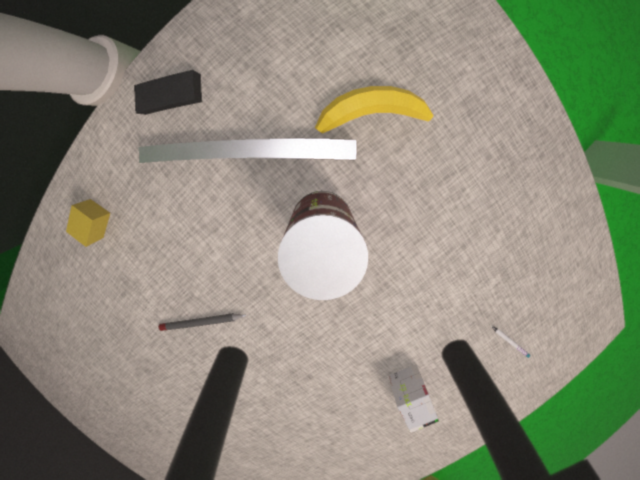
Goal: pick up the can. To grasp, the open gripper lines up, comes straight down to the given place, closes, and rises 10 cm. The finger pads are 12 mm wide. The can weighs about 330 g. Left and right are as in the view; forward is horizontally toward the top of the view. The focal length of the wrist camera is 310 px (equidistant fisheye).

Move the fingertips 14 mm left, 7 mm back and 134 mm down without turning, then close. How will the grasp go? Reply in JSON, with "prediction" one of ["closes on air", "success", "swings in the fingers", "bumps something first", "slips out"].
{"prediction": "success"}

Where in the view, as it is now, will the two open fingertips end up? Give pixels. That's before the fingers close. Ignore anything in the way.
(266, 259) and (365, 258)

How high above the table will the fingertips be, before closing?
98 mm
